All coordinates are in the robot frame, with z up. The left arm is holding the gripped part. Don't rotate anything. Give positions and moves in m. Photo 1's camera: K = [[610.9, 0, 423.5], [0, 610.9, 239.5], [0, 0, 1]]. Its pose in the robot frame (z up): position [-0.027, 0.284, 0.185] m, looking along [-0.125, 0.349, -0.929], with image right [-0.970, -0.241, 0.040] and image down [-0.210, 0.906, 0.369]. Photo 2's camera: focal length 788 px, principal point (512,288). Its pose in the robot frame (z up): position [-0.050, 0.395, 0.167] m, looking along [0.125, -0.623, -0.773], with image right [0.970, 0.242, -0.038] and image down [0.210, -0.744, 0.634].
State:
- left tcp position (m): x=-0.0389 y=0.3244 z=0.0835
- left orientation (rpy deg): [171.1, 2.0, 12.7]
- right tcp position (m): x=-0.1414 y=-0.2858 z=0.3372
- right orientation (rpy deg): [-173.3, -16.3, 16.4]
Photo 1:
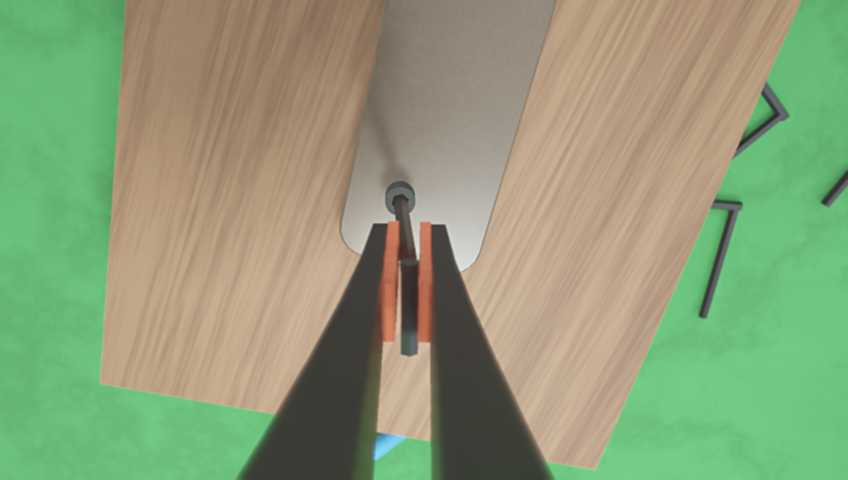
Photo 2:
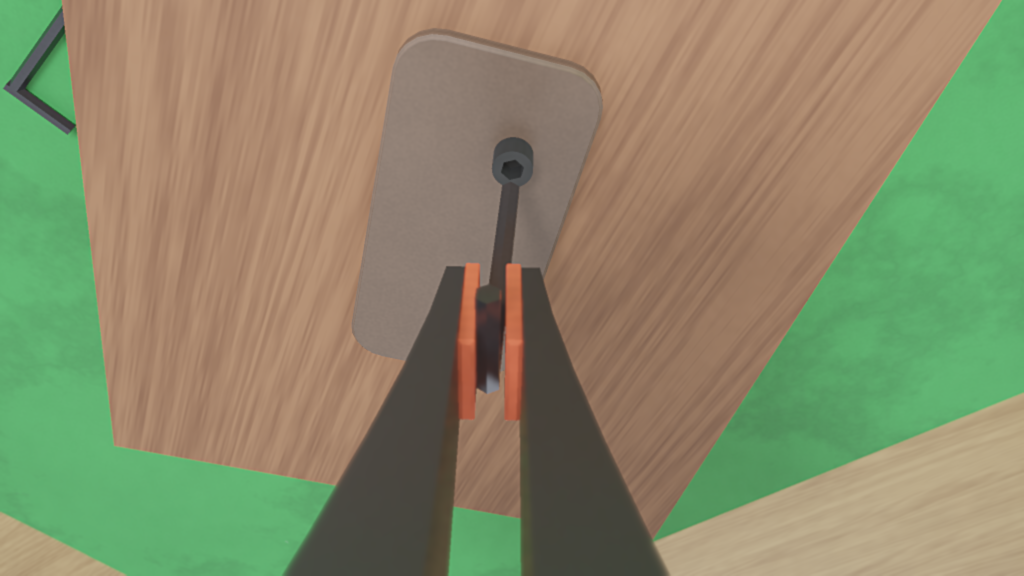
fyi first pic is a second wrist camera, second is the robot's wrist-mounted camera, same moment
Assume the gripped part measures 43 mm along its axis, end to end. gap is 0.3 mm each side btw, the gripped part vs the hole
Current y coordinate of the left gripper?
0.3244
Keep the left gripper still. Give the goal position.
x=-0.0389 y=0.3244 z=0.0835
